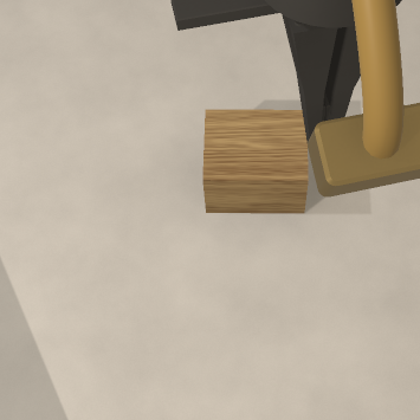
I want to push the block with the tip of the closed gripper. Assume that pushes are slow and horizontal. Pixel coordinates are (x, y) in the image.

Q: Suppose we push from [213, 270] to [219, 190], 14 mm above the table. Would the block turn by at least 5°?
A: Yes

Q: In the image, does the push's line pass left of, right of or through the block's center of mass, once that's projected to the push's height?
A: Left of it

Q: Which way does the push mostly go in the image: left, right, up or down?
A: up
